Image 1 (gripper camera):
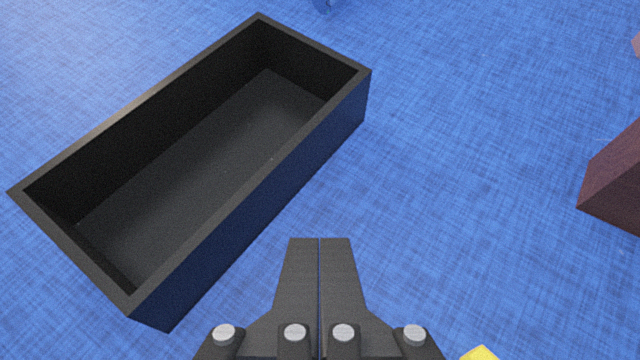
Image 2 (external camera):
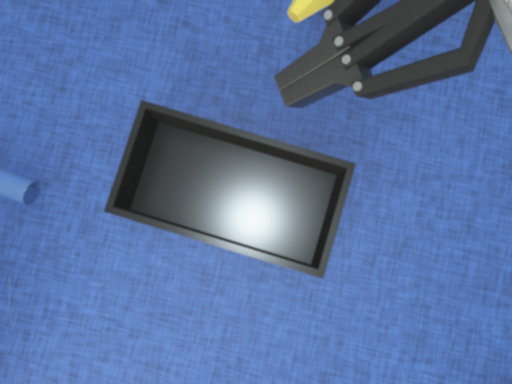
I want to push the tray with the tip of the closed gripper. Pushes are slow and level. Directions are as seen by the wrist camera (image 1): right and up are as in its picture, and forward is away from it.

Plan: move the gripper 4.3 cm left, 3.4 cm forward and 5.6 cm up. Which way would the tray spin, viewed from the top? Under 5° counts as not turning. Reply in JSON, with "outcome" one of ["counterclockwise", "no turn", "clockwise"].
{"outcome": "counterclockwise"}

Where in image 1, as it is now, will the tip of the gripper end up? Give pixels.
(219, 115)

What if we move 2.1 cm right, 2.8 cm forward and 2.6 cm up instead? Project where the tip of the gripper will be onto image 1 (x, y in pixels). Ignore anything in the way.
(371, 186)

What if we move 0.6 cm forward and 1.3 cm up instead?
(319, 223)

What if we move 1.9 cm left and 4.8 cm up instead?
(262, 122)

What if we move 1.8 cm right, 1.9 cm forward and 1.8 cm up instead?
(365, 206)
